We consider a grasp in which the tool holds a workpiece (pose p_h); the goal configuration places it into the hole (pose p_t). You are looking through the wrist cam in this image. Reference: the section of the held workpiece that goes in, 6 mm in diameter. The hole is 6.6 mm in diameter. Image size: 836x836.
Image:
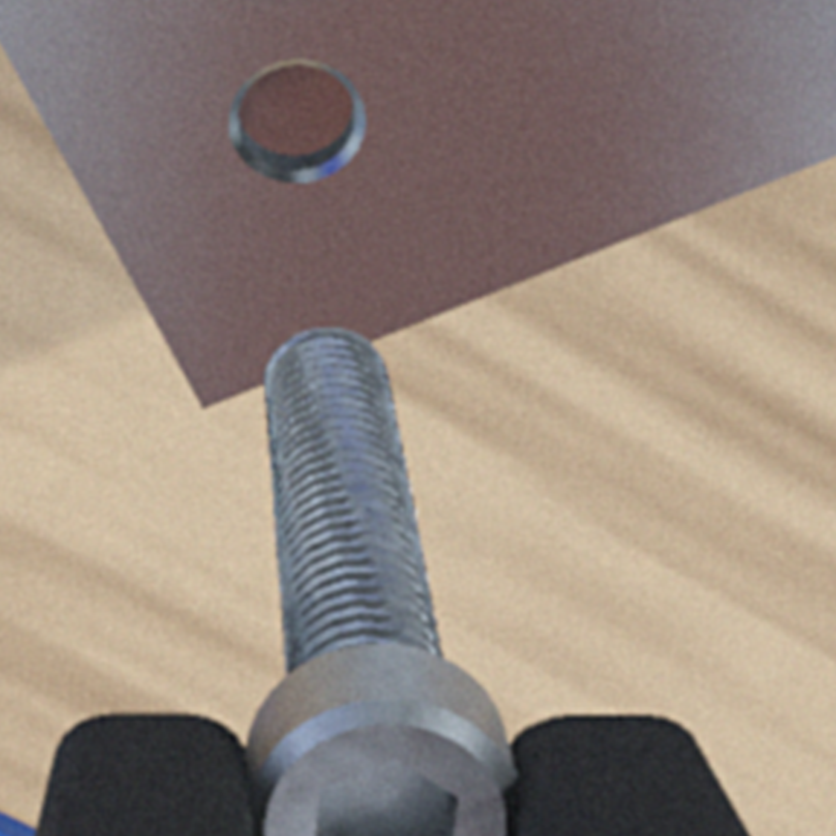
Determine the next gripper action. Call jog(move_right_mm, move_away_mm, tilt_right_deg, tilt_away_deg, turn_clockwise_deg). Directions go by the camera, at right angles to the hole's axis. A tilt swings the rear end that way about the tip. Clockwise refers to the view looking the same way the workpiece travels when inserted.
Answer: jog(-0.2, -0.1, -1, 7, 0)
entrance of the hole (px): [297, 122]
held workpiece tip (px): [326, 382]
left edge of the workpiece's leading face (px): [264, 388]
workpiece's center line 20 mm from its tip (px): [354, 592]
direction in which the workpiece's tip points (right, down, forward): [0.01, -0.39, 0.92]
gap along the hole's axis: 27.3 mm
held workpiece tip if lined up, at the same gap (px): [321, 380]
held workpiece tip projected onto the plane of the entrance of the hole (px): [301, 124]
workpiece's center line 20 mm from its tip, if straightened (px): [352, 646]
